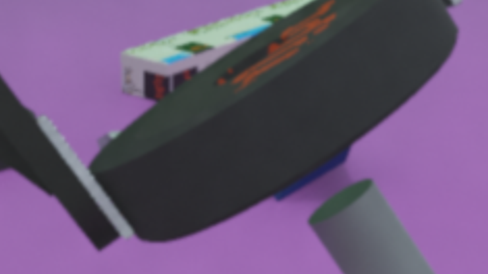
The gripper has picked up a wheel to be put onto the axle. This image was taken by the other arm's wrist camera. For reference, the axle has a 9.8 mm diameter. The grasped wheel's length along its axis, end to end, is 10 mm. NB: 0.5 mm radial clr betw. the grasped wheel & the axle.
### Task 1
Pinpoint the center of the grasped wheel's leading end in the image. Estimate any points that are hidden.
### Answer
(299, 132)
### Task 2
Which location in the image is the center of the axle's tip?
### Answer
(340, 201)
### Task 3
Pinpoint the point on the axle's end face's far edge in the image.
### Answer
(335, 193)
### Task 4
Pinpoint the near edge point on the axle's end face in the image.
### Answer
(345, 208)
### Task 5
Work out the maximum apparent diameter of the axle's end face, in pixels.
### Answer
78 px
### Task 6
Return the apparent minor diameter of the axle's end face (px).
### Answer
18 px
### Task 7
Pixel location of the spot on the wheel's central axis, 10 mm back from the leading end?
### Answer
(251, 61)
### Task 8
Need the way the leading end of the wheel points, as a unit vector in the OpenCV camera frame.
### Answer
[0.51, 0.80, 0.32]
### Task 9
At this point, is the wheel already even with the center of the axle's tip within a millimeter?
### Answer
No
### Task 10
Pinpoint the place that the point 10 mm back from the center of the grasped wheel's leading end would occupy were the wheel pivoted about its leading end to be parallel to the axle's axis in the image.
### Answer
(251, 62)
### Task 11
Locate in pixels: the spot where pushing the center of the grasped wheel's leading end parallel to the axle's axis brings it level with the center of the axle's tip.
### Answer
(347, 204)
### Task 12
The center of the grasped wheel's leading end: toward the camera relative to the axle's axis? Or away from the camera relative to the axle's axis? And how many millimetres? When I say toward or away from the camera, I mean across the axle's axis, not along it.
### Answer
Toward, 3.9 mm
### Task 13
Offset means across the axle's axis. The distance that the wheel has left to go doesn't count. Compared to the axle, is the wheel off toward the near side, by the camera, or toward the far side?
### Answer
Toward the near side, 3.9 mm.
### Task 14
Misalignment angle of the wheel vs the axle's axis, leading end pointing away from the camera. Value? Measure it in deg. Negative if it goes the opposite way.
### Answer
+1
